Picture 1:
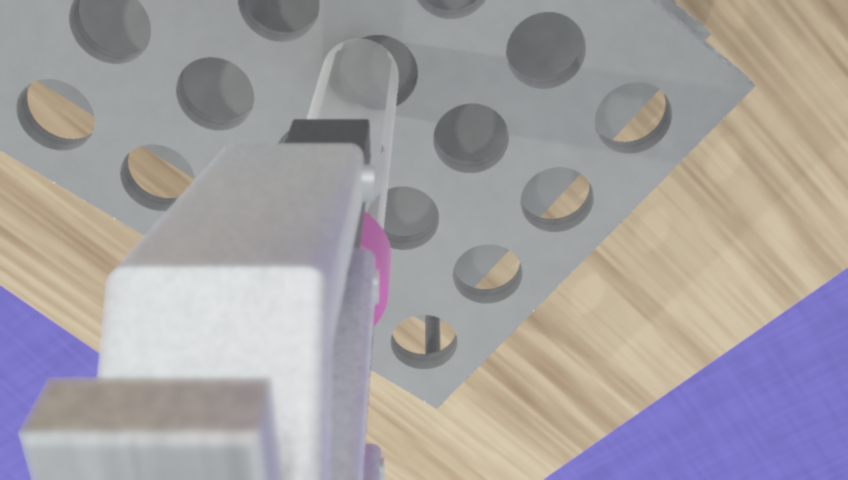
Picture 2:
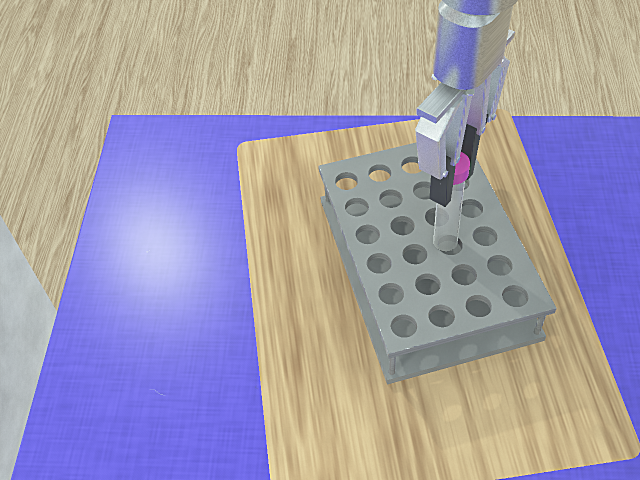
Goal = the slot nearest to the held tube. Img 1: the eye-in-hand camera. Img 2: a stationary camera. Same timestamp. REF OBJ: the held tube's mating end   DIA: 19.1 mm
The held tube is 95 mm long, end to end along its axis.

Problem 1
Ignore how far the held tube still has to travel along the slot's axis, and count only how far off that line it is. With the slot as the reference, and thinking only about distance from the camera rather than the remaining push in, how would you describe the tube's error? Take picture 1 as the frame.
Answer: Further from the camera than the target
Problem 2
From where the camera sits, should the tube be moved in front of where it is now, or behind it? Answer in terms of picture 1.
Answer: in front
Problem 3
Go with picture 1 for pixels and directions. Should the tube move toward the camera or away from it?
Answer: toward
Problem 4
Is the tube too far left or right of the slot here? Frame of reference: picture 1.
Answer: left
